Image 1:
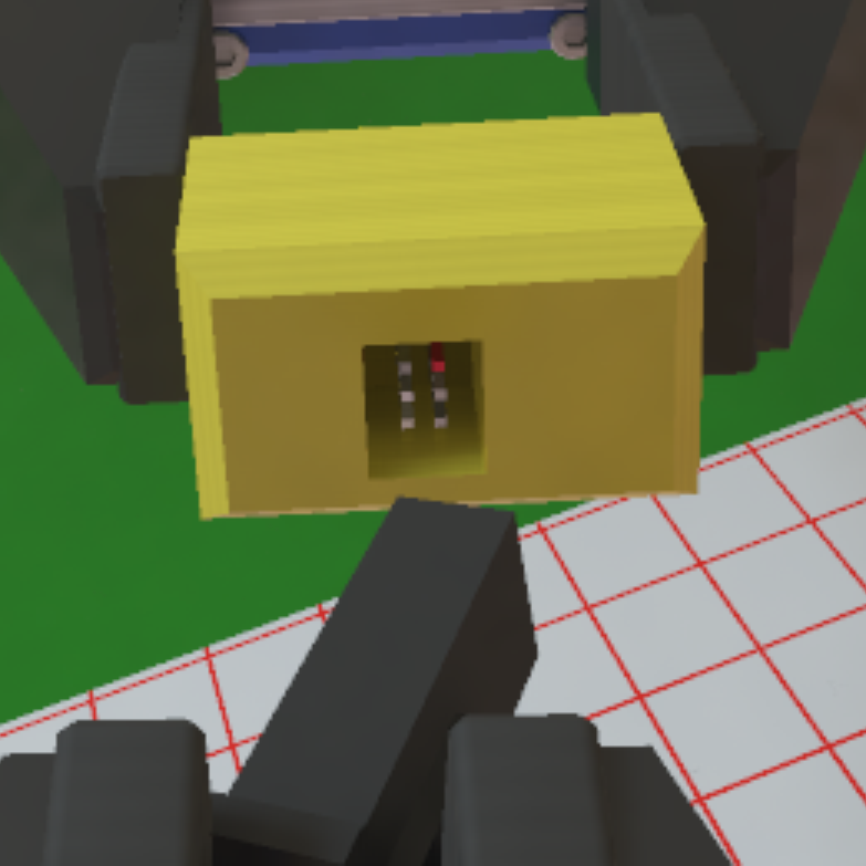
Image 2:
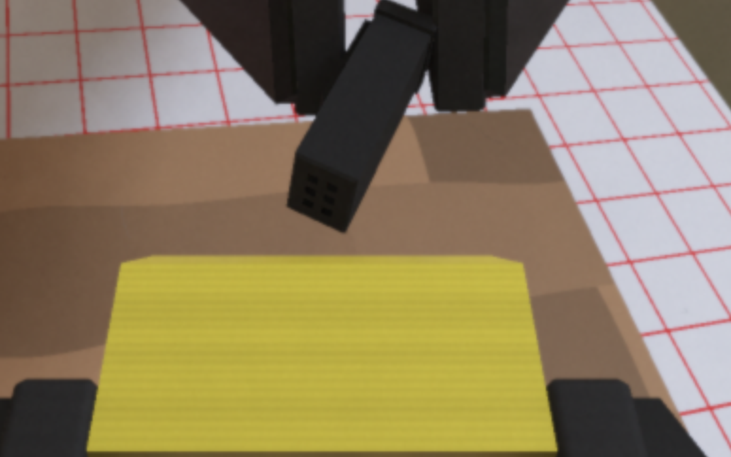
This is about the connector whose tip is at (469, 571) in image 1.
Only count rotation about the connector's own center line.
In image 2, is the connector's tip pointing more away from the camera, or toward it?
toward

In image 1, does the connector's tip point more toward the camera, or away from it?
away

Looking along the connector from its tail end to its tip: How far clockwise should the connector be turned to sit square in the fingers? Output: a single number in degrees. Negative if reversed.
10

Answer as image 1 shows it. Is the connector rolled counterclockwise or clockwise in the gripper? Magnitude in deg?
counterclockwise, 10°

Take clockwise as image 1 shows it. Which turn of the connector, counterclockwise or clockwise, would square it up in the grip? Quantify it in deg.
clockwise, 10°
